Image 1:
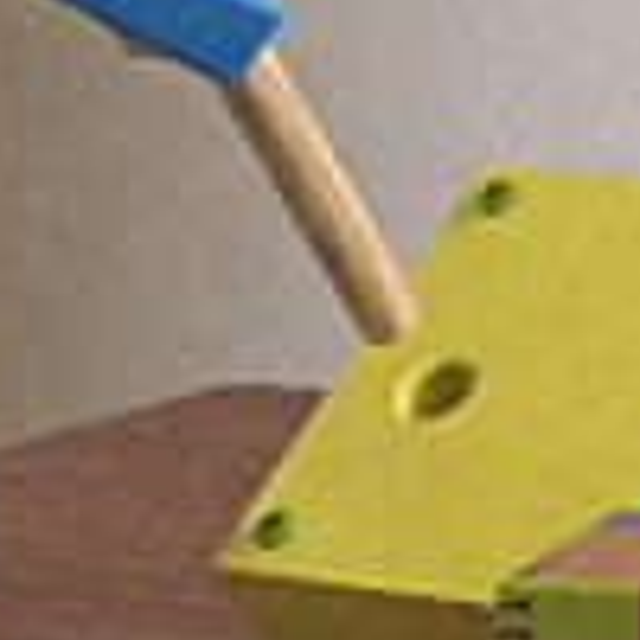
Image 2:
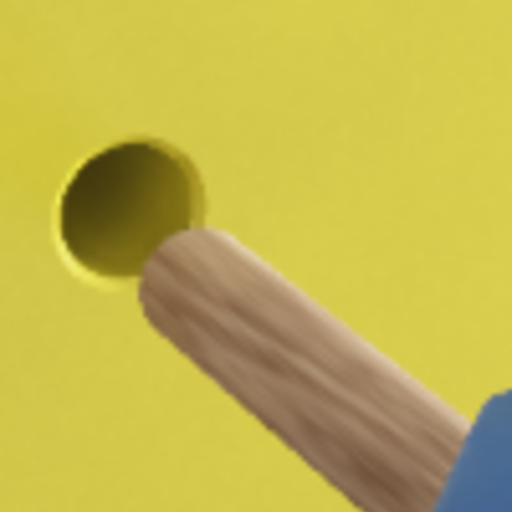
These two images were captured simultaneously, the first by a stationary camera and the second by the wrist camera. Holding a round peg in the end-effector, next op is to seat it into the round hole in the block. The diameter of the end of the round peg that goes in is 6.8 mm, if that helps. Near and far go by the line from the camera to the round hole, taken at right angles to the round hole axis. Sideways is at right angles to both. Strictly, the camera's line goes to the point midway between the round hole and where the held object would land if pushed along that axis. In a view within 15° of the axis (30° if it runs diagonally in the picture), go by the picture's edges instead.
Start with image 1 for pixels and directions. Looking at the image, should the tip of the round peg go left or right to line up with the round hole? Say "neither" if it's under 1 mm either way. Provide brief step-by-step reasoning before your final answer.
Tip at (391, 321), round hole at (437, 387)
Gap along the axis ≈ 10.9 mm
Pushed straight in, it lands at (432, 392)
Its miss has a component of 6.5 px left
Scale that way ≈ 9.35 px/mm
Offset = 6.5 / 9.35 = 0.7 mm
Answer: neither
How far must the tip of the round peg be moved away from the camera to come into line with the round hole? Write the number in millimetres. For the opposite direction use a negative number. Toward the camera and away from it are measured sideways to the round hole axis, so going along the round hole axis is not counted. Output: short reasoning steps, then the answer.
Image 1: tip at (391, 321), round hole at (437, 387)
Image 2: tip at (195, 285), round hole at (130, 214)
Let g be the gap along the axis, d the offset away from image 1's camera, and s the offset to the right in image 1
s ≈ -0.7 mm
In image 1 it looks 8.5 mm out along the axis: 0.8 g + 0.61 d = 8.5
In image 2 it looks 5.2 mm out along the axis: 0.48 g - 0.8 d + 0.35 s = 5.2
Solving: g = 10.9 mm, d = -0.3 mm
Answer: 0.3
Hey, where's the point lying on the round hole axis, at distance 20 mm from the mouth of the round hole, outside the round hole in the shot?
(360, 256)
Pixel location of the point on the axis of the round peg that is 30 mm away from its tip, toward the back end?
(272, 119)
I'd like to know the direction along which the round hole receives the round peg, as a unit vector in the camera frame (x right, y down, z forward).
[0.38, 0.67, 0.64]
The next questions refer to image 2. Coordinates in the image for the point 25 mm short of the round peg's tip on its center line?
(395, 450)
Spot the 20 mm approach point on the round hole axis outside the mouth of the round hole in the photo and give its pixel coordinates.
(271, 329)
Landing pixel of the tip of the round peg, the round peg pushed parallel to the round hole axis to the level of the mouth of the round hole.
(122, 224)
